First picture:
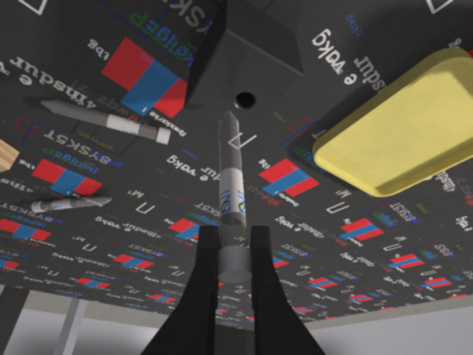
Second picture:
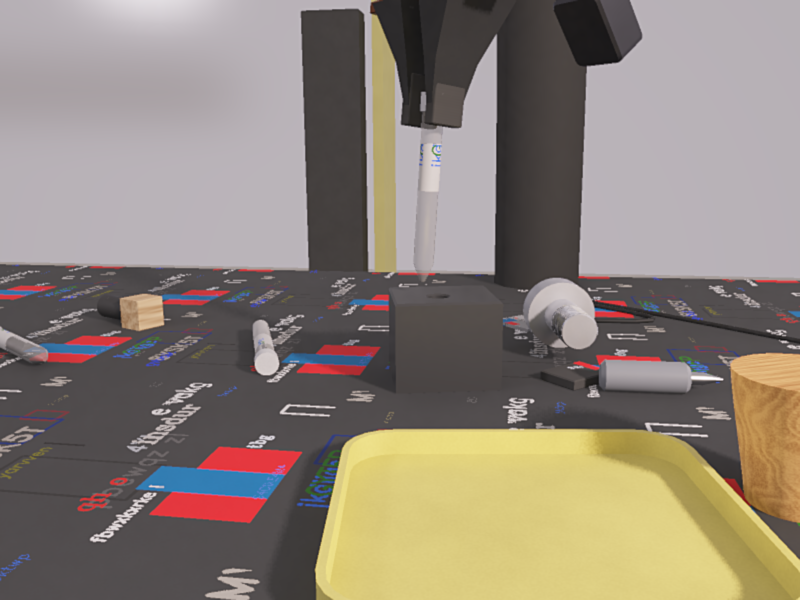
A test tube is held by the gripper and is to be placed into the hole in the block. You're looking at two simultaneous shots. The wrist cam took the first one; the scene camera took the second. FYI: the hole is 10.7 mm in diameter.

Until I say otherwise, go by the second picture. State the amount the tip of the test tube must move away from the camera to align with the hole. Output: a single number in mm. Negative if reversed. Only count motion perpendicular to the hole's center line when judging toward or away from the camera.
-5.7
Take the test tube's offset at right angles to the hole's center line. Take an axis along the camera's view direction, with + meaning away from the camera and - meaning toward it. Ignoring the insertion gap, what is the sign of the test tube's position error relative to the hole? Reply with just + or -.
+
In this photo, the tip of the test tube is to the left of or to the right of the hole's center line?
left
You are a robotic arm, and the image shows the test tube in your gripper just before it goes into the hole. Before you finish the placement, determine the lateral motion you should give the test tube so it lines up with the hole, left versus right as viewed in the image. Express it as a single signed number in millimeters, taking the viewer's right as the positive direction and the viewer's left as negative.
+7.5 mm
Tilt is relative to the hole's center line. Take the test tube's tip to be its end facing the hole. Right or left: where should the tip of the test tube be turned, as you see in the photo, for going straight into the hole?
right
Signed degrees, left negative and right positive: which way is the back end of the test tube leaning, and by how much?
+4°
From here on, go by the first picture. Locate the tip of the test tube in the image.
[228, 112]
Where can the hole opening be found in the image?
[245, 101]
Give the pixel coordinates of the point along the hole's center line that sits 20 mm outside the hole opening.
[245, 126]
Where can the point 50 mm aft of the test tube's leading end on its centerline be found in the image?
[231, 185]
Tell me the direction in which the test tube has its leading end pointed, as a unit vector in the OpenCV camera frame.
[-0.05, -0.78, 0.63]
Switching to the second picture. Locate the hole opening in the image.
[437, 296]
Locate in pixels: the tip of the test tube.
[422, 281]
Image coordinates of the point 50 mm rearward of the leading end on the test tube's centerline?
[428, 178]
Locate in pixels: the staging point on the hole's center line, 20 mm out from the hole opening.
[437, 255]
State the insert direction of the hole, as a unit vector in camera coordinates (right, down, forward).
[0.01, 0.98, 0.20]
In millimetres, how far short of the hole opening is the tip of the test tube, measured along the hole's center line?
6.2 mm
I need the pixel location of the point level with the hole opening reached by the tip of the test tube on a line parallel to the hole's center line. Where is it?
[422, 293]
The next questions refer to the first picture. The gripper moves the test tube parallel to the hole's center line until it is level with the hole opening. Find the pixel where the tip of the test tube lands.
[228, 105]
